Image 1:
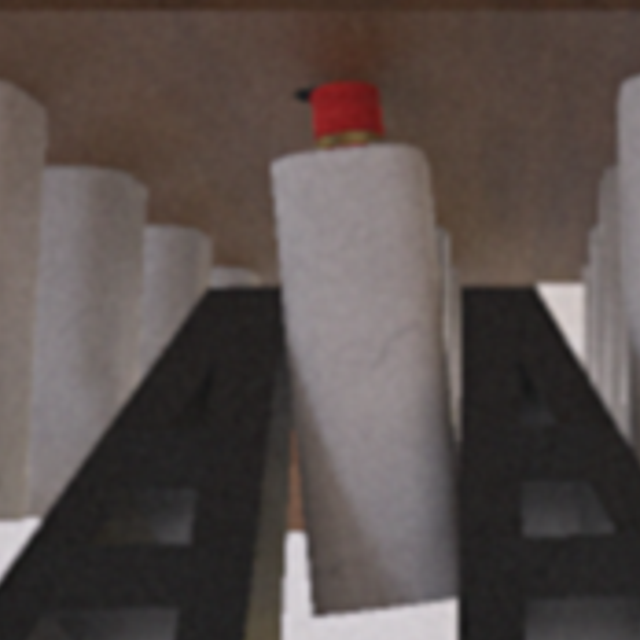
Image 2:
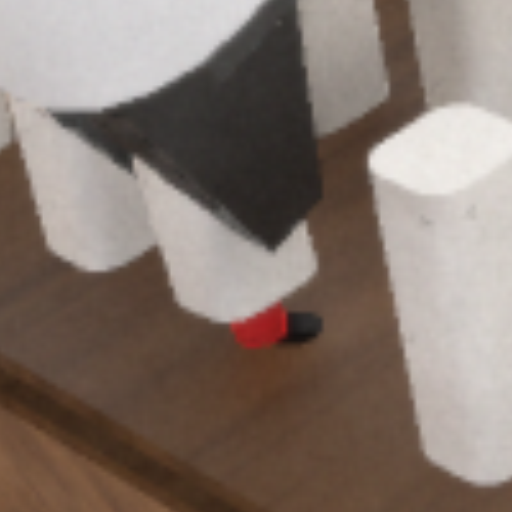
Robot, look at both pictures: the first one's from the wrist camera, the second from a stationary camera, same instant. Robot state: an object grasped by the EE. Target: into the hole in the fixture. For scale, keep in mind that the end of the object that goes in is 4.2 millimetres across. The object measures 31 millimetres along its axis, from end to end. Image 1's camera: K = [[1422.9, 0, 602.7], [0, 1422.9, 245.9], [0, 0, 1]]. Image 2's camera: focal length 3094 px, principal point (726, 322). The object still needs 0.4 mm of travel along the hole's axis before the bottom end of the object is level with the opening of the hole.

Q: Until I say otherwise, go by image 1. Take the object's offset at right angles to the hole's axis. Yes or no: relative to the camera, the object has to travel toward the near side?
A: No
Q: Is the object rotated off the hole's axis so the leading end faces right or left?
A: left
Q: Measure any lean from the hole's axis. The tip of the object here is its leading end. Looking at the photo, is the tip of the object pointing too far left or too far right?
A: It's pointing too far left.
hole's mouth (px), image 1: (329, 96)
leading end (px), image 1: (345, 91)
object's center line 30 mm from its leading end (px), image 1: (393, 590)
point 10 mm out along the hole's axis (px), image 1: (326, 253)
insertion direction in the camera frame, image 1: [-0.02, -0.99, 0.17]
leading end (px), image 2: (262, 333)
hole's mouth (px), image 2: (295, 328)
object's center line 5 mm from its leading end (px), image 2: (246, 280)
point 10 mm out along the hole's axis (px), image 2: (272, 225)
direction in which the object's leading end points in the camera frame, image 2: [0.17, 0.82, 0.54]
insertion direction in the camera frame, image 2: [0.09, 0.79, 0.60]
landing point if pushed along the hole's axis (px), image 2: (263, 336)
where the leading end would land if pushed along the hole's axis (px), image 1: (345, 86)
